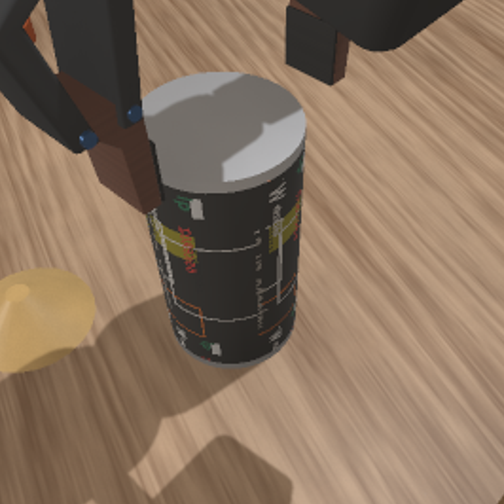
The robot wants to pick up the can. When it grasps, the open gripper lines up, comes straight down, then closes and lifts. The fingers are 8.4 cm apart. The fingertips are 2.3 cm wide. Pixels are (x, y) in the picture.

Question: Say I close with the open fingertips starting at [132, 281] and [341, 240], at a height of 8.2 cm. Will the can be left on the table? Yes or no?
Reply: Yes
